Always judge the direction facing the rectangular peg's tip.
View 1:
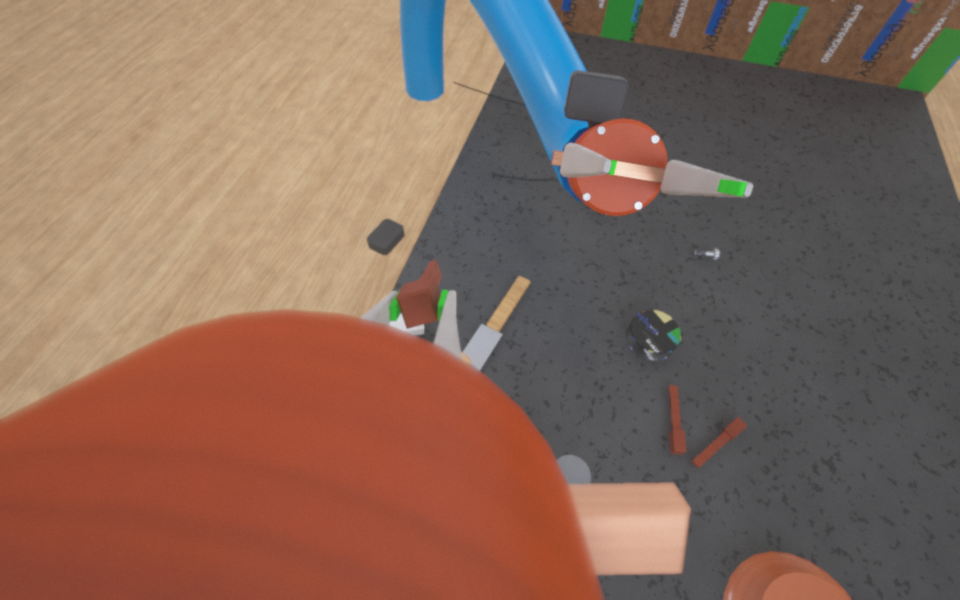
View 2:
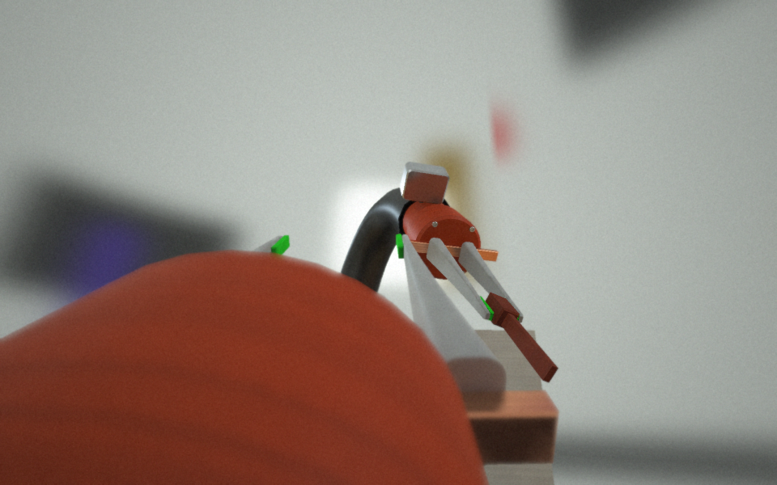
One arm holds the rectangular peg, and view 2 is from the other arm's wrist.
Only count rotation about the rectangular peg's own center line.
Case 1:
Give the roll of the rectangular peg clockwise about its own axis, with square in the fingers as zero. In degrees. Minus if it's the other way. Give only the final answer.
15.9
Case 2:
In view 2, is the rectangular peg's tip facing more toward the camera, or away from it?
Toward
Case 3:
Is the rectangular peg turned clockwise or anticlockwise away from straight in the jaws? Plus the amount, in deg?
Clockwise, 15.9°
